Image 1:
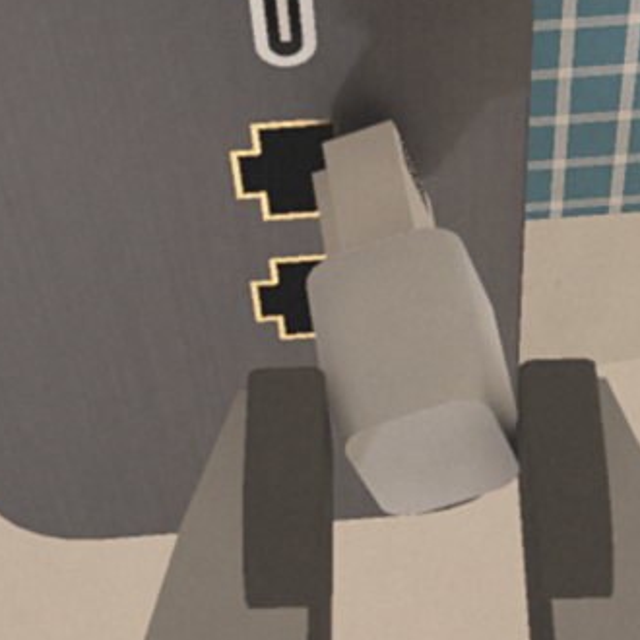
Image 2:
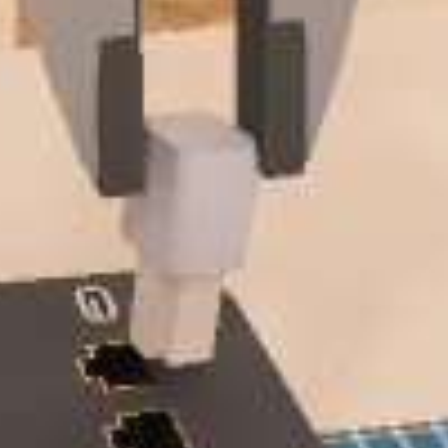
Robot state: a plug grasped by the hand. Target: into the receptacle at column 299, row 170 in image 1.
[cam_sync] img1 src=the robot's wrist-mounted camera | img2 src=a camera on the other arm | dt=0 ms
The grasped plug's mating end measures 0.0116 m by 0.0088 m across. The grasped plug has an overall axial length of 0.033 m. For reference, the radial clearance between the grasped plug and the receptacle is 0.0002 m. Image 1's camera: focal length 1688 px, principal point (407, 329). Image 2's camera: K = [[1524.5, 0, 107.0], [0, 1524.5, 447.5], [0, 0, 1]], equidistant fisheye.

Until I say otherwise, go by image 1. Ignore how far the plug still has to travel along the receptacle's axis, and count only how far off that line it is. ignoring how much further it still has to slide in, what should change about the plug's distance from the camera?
make it farther
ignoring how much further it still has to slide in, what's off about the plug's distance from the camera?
it's too close
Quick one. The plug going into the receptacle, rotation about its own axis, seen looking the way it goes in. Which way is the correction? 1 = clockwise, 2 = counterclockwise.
1
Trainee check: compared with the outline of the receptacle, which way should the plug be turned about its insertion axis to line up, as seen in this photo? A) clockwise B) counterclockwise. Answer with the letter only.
A
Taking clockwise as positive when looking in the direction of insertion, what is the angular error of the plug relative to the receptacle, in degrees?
-16°
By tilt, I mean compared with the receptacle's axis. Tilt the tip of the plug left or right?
Right
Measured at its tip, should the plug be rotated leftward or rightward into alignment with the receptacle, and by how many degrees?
Rightward, 4°
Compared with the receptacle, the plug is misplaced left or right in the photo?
Right
